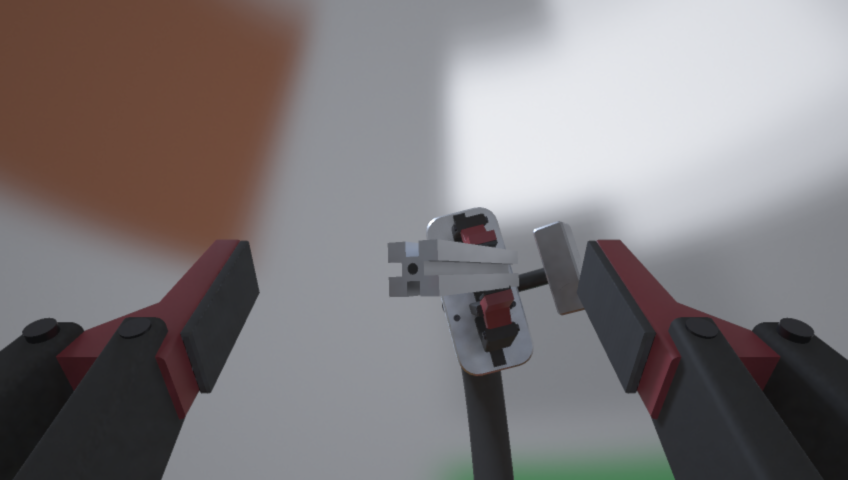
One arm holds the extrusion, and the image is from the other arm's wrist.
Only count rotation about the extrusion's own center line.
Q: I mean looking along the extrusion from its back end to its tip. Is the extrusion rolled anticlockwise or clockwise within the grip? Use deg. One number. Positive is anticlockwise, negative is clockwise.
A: 14
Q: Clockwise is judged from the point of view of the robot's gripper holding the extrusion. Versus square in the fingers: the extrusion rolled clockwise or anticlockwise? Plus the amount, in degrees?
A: anticlockwise, 14 deg
